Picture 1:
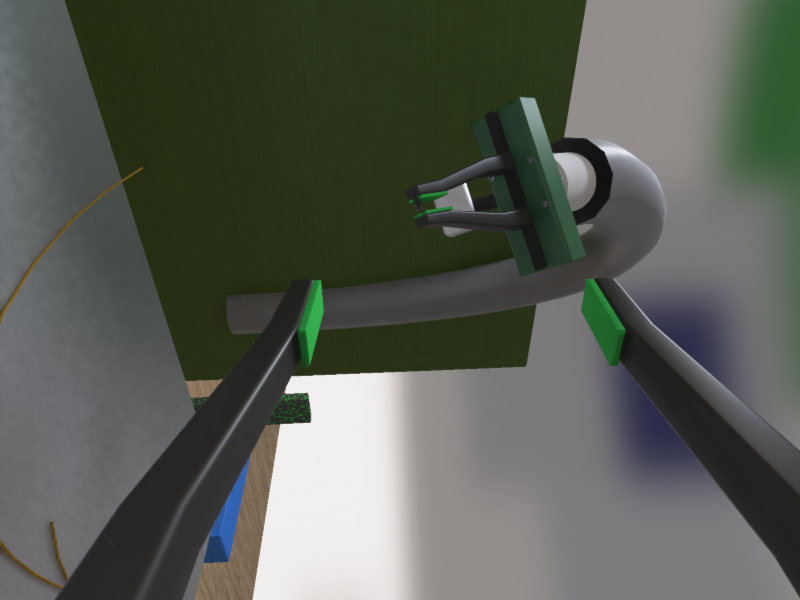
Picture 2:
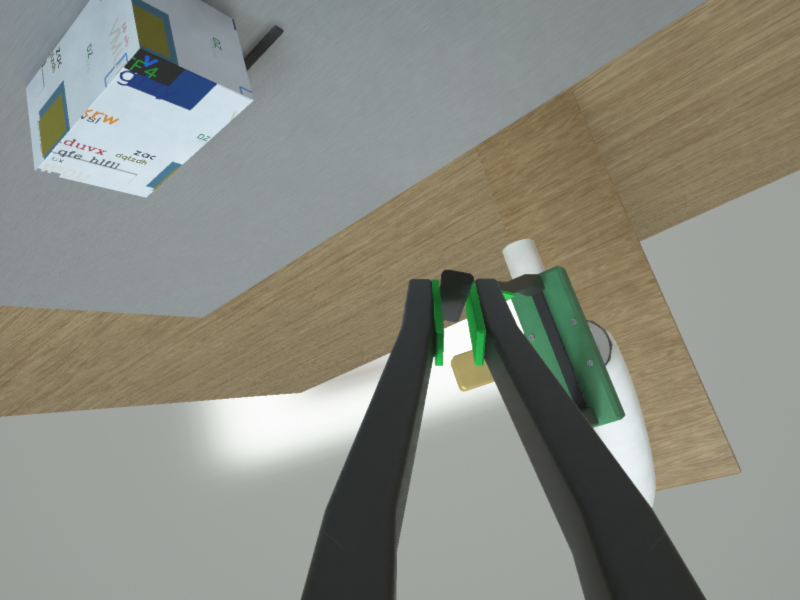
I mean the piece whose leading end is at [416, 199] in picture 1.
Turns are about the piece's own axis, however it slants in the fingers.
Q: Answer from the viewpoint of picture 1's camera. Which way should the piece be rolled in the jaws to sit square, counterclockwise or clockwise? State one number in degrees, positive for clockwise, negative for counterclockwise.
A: 11

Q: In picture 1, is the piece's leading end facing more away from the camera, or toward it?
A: Toward

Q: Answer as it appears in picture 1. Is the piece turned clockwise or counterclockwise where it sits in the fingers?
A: Counterclockwise
